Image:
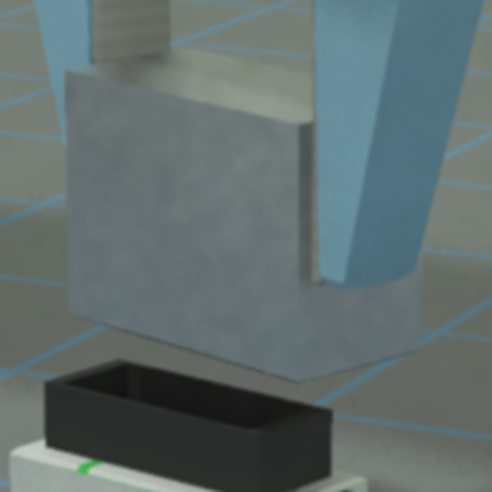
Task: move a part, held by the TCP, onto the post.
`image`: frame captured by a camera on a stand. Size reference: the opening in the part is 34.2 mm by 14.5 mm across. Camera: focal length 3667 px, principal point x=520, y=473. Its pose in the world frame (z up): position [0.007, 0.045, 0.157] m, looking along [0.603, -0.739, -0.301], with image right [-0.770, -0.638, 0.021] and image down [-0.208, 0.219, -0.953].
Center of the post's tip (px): x=186, y=395
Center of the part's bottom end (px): x=242, y=333
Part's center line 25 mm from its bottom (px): x=241, y=118
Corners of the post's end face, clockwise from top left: x=43, y=381, x=119, y=358, x=332, y=409, x=258, y=434
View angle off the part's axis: 74°
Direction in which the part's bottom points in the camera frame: [-0.02, 0.95, 0.30]
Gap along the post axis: 0.0081 m
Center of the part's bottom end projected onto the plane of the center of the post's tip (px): x=242, y=401
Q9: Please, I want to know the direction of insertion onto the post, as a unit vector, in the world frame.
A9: [0.00, 0.00, -1.00]
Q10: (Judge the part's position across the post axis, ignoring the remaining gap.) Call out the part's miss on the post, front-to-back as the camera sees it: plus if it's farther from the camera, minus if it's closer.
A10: -2.6 mm
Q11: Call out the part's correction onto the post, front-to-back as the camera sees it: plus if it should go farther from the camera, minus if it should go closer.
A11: +2.6 mm
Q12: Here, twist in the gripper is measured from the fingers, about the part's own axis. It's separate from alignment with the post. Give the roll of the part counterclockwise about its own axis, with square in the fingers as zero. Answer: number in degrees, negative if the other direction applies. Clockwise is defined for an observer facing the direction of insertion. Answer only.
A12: 6
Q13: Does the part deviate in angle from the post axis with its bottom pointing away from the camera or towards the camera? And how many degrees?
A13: 0°
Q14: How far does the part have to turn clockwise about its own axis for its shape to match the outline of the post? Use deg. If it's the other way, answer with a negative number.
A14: -7
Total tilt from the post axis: 0°
